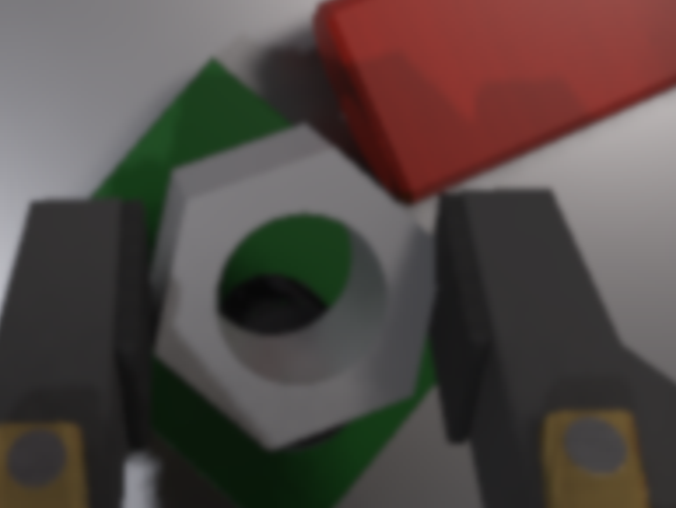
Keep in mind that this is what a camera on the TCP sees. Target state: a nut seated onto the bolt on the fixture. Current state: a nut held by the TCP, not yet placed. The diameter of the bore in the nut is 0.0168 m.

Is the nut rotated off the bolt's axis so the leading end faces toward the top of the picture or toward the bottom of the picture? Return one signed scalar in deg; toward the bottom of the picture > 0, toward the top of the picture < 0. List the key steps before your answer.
Leading end at (275, 258)
10 mm back along its center line: (294, 287)
If it were straight, that would be at (283, 269)
The difference has a component of 18.5 px toward the bottom of the picture
At about 10.4 px/mm, that's 18.5 / 10.4 = 1.8 mm
Its back end leans asin(1.8 / 10) = 10° that way, so its leading end points toward the top of the picture
Answer: -10
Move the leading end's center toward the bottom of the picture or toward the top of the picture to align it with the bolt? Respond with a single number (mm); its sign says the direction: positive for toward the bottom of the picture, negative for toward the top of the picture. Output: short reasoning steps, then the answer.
Leading end at (275, 258), bolt at (293, 377)
Gap along the axis ≈ 3.0 mm
Pushed straight on, it lands at (273, 256)
Its miss has a component of 121.0 px toward the top of the picture
Scale that way ≈ 9.47 px/mm
Offset = 121.0 / 9.47 = 12.8 mm
Answer: 12.8
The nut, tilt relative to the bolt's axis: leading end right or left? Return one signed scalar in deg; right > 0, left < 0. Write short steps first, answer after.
Leading end at (275, 258)
10 mm back along its center line: (294, 287)
If it were straight, that would be at (283, 269)
The difference has a component of 10.7 px right
At about 10.14 px/mm, that's 10.7 / 10.14 = 1.1 mm
Its back end leans asin(1.1 / 10) = 6° that way, so its leading end points left
Answer: -6
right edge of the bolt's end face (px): (359, 376)
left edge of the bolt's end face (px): (226, 377)
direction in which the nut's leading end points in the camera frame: [-0.13, -0.05, 0.99]
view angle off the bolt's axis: 12°
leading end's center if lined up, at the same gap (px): (295, 382)
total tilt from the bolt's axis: 12°
